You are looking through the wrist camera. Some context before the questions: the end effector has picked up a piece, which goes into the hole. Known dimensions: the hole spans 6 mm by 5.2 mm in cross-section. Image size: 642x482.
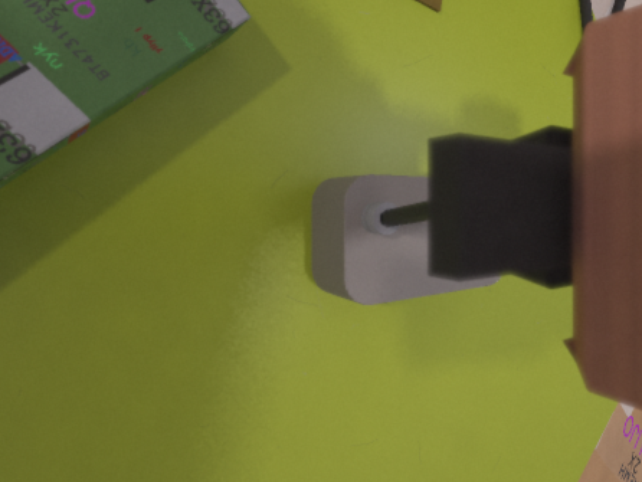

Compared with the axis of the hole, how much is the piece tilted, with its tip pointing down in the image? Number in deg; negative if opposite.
+7

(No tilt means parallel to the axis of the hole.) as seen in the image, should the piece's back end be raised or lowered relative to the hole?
it should be lowered.

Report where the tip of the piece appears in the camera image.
[388, 218]

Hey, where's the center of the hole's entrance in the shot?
[387, 218]

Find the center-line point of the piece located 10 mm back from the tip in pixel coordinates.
[406, 214]

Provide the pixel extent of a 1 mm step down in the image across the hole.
3.2

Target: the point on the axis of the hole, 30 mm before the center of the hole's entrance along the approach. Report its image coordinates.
[449, 221]

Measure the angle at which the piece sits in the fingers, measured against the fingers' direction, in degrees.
7

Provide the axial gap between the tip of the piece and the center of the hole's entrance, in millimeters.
1.8

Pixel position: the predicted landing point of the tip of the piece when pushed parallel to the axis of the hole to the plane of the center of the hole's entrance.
[385, 217]

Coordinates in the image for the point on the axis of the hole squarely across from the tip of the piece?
[390, 218]
